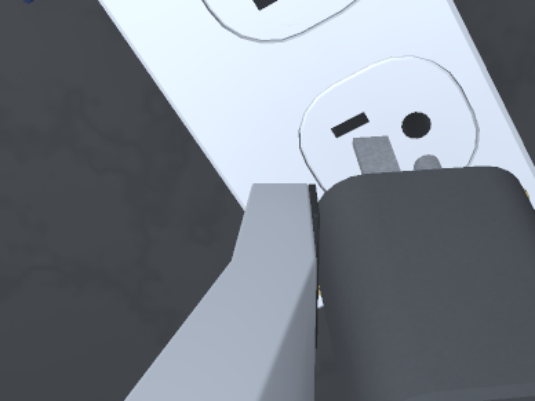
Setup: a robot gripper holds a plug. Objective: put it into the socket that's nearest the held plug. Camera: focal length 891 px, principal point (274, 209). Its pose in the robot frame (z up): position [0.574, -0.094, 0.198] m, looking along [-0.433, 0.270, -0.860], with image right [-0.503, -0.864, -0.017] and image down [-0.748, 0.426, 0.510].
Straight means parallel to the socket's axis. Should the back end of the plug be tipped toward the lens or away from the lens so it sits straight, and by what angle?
Toward the lens, 11°

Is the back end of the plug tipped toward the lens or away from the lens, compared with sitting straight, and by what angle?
Away from the lens, 11°

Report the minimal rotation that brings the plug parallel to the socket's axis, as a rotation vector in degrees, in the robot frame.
[-2, 12, 0]

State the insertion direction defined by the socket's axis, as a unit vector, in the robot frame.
[0.00, 0.00, -1.00]

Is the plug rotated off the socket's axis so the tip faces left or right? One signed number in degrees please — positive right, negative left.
-5

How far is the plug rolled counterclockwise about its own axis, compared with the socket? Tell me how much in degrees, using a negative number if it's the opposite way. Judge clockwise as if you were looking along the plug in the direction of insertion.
-30

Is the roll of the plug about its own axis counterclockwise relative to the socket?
No
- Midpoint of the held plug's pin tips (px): (394, 165)
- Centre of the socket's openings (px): (388, 139)
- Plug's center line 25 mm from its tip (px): (428, 259)
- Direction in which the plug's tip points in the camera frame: [-0.12, -0.64, 0.76]
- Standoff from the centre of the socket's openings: 10.9 mm
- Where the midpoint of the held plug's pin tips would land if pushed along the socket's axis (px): (388, 139)
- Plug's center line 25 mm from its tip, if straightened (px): (409, 238)
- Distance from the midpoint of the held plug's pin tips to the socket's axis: 0.0 mm
